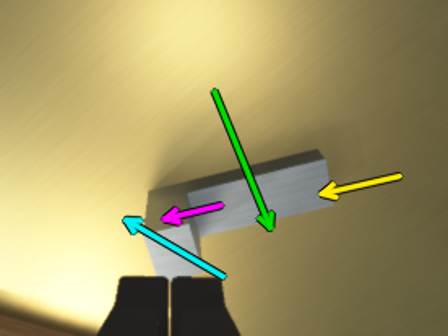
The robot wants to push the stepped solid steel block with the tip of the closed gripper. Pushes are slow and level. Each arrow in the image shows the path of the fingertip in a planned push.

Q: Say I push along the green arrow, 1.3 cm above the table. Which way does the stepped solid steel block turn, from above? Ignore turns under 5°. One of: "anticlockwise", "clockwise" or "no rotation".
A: clockwise
